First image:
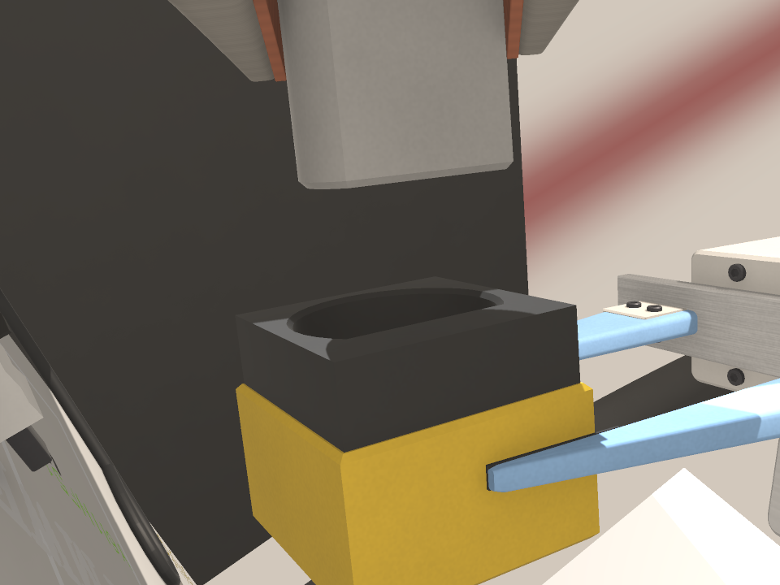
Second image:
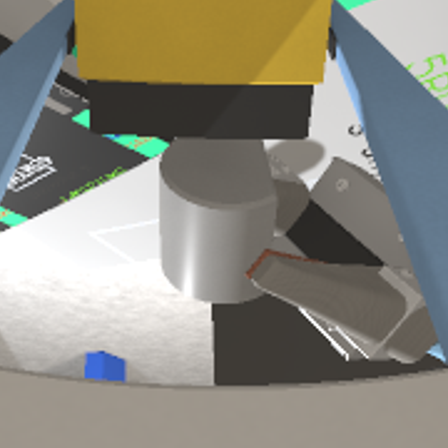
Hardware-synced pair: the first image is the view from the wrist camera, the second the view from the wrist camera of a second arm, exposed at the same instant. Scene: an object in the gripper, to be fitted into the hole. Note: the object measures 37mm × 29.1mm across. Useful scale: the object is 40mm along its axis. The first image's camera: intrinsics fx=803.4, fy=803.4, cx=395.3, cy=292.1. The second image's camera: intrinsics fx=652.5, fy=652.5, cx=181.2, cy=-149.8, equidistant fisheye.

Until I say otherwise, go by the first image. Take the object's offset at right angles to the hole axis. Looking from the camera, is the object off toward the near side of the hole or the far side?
Near side
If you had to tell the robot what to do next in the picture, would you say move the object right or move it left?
I'd say move it left.
